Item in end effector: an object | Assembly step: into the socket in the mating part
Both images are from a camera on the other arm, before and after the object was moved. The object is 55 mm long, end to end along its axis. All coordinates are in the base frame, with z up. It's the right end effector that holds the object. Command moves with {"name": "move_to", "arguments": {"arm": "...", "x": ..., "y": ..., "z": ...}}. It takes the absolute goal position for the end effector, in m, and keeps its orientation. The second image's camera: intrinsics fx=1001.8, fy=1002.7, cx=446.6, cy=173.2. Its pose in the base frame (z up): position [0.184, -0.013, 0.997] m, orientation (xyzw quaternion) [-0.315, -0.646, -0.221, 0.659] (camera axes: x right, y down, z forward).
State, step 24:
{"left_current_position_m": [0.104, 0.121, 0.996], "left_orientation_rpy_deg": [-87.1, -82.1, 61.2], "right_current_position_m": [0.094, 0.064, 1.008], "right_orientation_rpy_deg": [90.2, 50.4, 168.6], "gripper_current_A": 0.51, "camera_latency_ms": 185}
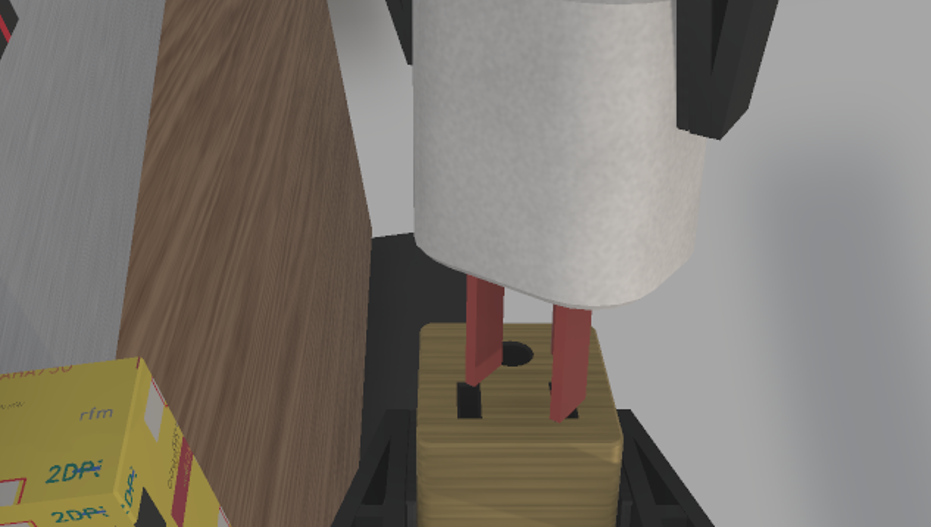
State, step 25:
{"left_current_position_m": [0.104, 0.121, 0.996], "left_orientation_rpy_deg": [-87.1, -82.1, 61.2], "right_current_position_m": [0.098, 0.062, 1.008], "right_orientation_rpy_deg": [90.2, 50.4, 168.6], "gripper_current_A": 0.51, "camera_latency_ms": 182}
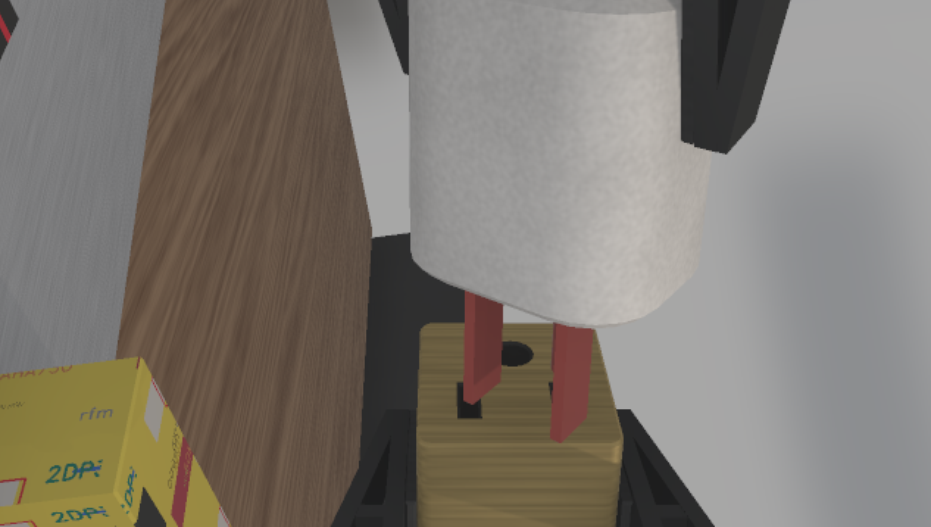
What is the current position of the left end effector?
[0.104, 0.121, 0.996]
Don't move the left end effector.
{"name": "move_to", "arguments": {"arm": "left", "x": 0.104, "y": 0.121, "z": 0.996}}
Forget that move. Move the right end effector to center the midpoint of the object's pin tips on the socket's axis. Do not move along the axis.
{"name": "move_to", "arguments": {"arm": "right", "x": 0.089, "y": 0.065, "z": 1.005}}
